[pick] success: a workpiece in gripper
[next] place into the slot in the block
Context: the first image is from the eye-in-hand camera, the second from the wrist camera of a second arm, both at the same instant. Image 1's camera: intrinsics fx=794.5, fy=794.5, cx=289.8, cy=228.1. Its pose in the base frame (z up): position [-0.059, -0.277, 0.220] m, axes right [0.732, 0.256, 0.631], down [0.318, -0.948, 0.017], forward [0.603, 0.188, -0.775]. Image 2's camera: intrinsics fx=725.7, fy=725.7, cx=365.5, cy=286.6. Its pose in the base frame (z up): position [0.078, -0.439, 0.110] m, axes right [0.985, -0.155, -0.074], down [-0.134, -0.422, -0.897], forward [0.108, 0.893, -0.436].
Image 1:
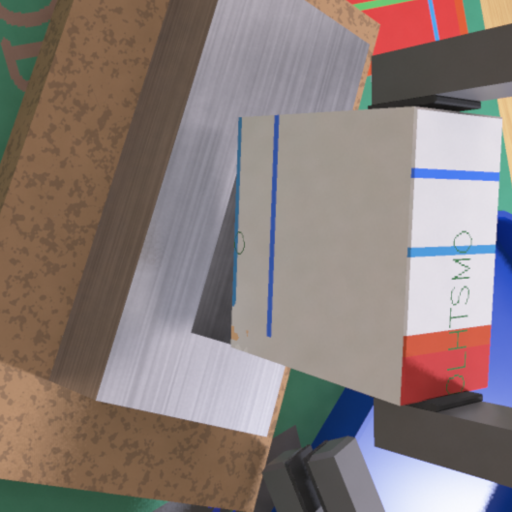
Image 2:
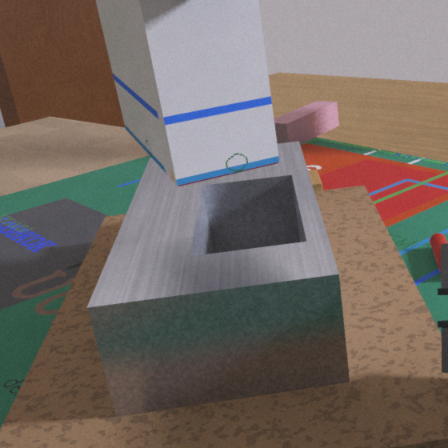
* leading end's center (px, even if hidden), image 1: [276, 232]
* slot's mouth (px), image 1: [261, 242]
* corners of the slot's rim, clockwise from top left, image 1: [250, 125], [323, 163], [272, 356], [190, 332]
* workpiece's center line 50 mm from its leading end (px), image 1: [424, 252]
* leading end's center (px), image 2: [196, 145]
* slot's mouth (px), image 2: [247, 210]
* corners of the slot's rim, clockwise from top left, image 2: [201, 185], [291, 174], [306, 241], [190, 256]
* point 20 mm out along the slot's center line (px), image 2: [237, 140]
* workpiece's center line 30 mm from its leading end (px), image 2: [174, 29]
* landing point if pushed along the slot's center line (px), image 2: [208, 215]
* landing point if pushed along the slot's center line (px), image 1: [230, 230]
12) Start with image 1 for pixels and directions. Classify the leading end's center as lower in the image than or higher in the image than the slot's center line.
higher
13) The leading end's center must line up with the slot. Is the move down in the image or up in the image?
down
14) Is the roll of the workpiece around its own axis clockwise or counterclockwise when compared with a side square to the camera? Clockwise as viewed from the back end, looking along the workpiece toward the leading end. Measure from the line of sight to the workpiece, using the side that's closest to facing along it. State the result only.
counterclockwise
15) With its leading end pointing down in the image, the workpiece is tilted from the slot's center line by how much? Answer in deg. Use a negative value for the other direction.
-3
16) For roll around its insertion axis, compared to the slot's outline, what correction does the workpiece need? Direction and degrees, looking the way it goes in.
Clockwise 19°
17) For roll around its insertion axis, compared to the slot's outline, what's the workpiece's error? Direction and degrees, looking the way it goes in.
Counterclockwise 19°
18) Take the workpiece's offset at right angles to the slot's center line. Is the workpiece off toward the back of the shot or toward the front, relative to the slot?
Toward the front
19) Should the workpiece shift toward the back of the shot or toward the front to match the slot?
Toward the back
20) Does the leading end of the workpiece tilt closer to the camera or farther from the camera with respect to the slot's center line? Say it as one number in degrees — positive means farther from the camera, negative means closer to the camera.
+1
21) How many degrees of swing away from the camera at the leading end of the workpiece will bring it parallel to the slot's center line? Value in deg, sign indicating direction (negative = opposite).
-1
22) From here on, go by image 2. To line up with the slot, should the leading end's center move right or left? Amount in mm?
right, 11.0 mm
